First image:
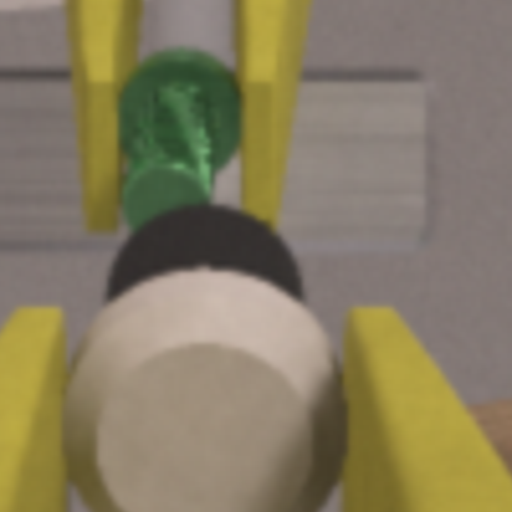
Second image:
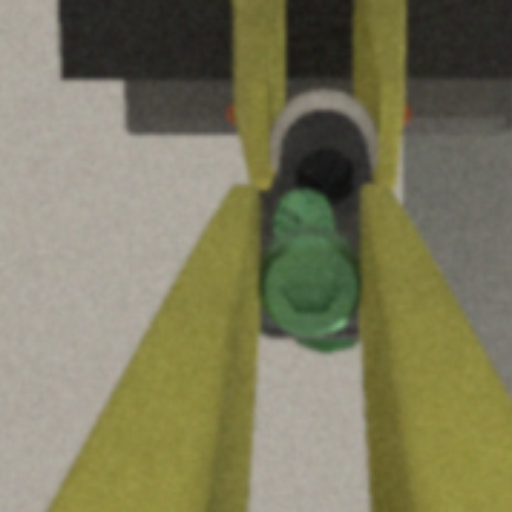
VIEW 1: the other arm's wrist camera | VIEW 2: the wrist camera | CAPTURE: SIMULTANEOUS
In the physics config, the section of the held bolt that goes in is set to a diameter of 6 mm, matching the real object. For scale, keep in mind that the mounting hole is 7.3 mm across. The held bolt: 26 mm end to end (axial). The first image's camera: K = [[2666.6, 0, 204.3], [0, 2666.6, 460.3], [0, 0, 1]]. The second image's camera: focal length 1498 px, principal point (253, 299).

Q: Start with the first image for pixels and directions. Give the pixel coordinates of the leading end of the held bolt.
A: (165, 206)
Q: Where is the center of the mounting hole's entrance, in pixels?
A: (204, 298)
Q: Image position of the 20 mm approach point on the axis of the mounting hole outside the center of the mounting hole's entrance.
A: (204, 205)
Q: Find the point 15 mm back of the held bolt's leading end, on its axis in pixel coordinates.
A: (175, 146)
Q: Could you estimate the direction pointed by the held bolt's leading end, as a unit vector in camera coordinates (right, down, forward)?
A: [-0.03, 0.37, -0.93]
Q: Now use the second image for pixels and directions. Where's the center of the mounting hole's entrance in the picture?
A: (325, 178)
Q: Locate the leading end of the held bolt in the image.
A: (302, 215)
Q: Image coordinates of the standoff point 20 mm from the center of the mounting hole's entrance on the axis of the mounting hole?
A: (326, 217)
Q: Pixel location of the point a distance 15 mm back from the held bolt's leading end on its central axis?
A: (307, 254)
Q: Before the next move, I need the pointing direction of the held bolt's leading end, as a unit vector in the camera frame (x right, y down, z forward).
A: [0.00, -0.30, 0.95]
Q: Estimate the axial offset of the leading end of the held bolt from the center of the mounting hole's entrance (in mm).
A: 21.8
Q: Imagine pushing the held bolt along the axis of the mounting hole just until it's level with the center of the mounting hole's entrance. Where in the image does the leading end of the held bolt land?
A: (303, 173)
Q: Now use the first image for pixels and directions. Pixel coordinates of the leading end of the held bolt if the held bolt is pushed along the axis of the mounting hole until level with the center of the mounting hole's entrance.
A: (160, 308)
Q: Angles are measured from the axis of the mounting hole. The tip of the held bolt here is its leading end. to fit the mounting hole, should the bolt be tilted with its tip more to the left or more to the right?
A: right
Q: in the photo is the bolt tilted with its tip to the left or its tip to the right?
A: left
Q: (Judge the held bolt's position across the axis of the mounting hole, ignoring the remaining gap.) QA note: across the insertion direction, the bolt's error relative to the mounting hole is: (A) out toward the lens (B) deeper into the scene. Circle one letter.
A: B
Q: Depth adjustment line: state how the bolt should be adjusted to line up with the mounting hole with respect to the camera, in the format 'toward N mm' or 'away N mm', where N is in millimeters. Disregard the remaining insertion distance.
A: toward 0.6 mm
